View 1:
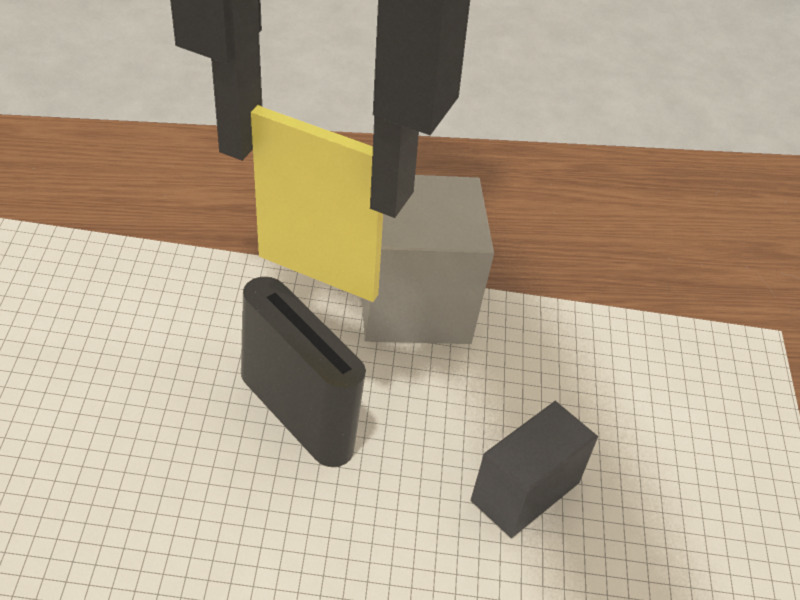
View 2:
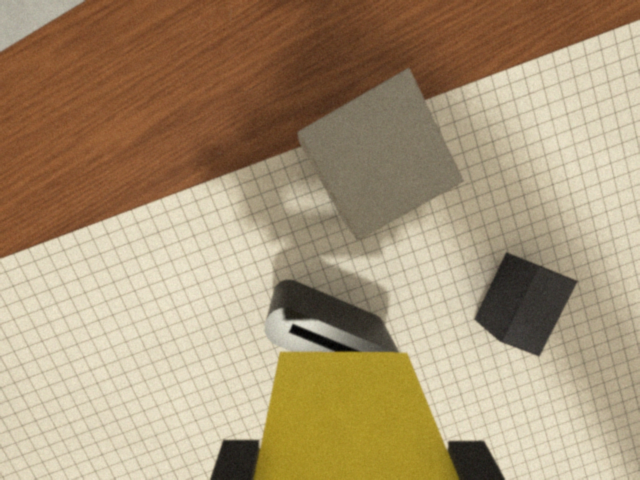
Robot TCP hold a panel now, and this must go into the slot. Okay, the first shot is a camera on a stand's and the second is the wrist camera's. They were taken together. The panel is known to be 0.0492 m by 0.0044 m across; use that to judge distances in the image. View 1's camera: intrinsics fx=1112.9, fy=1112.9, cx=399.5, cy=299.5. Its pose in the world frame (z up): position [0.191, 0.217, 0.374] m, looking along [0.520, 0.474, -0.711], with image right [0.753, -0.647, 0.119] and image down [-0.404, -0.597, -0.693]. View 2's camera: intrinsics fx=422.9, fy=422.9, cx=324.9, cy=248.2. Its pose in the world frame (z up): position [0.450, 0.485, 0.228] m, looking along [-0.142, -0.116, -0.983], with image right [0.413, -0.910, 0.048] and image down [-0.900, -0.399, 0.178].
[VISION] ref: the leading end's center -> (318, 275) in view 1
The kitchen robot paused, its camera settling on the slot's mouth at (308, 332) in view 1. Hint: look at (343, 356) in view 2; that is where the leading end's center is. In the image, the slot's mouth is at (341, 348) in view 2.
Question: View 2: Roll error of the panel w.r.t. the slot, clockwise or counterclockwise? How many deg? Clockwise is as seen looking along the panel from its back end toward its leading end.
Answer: 23.8° counterclockwise
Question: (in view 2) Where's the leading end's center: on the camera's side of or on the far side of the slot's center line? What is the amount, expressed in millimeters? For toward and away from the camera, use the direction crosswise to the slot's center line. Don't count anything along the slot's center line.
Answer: 7 mm to the camera's side
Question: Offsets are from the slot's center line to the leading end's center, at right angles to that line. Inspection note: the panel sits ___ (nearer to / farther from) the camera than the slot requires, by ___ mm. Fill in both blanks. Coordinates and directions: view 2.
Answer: Nearer to, 7 mm
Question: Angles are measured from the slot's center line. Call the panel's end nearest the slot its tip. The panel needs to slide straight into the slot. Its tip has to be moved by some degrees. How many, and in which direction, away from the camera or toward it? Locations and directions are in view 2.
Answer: 3.2 degrees, away from the camera.
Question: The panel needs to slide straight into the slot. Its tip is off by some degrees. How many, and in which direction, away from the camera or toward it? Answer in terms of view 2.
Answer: 3.2 degrees, toward the camera.
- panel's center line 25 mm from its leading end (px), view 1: (318, 228)
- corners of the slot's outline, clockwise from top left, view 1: (265, 296), (275, 292), (352, 369), (342, 374)
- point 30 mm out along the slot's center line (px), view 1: (312, 277)
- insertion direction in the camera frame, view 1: [-0.12, 0.69, 0.71]
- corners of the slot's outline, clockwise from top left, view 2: (292, 323), (393, 364), (388, 373), (288, 332)
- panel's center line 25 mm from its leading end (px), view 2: (347, 393)
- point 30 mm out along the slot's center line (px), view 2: (348, 381)
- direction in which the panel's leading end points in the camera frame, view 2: [-0.01, -0.24, 0.97]
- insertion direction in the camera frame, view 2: [-0.05, -0.18, 0.98]
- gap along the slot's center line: 24 mm
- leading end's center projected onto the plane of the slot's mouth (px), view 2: (338, 333)
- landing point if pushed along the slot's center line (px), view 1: (313, 319)
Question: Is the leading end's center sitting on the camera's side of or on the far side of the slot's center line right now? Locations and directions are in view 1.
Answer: far side
